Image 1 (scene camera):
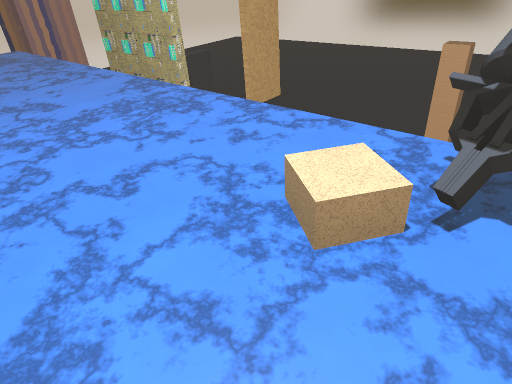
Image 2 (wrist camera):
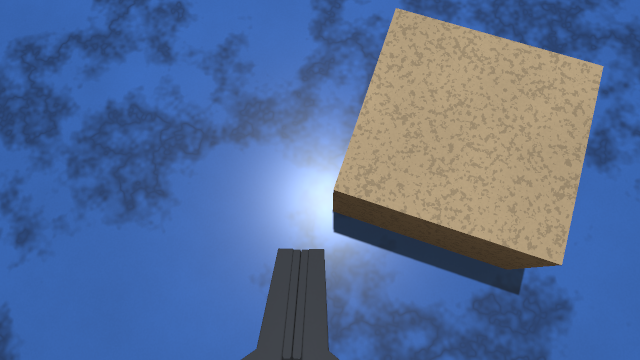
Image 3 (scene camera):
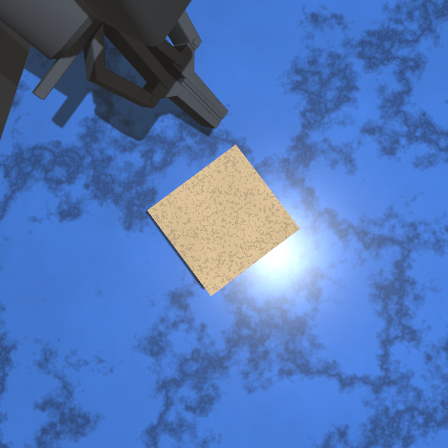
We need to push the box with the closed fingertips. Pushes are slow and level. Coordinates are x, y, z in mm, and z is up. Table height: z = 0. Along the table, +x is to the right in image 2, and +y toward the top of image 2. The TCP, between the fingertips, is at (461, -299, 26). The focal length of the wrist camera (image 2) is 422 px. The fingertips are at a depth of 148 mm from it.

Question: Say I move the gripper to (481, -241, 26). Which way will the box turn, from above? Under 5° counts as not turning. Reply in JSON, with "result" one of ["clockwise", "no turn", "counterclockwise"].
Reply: {"result": "clockwise"}

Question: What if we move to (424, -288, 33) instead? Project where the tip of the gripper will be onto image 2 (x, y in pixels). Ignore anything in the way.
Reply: (196, 238)

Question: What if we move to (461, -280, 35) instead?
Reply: (301, 213)
